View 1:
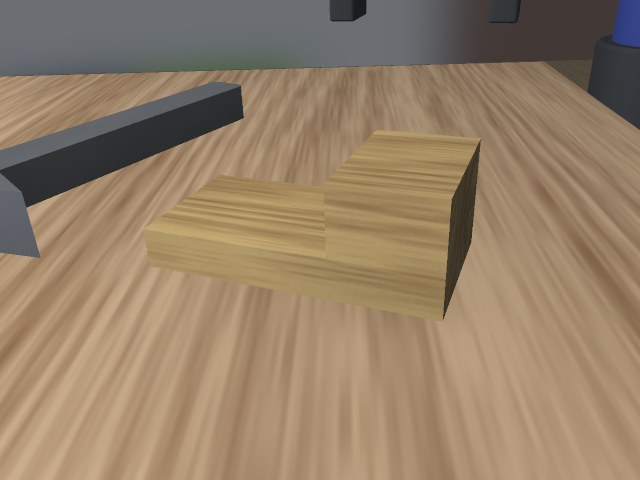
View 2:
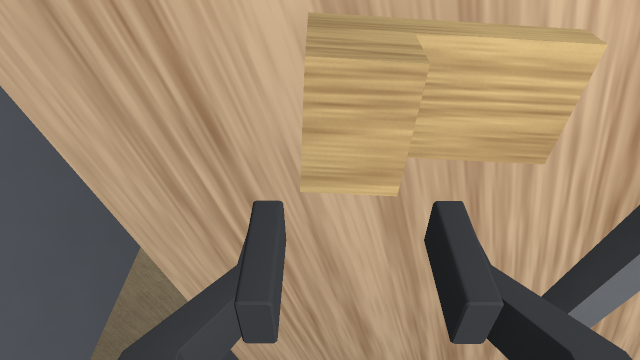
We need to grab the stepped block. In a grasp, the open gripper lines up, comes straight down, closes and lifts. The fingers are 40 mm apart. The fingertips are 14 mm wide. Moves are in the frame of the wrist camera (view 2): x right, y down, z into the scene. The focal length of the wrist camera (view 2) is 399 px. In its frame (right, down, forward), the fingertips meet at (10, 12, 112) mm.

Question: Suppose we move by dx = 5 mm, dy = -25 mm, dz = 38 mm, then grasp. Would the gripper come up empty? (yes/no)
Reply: yes

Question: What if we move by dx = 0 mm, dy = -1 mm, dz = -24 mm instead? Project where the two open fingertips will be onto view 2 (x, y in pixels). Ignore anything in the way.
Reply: (275, 227) and (457, 227)

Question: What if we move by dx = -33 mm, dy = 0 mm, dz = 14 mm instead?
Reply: (184, 216) and (311, 216)

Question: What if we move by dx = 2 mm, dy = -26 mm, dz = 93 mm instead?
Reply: (304, 152) and (382, 152)
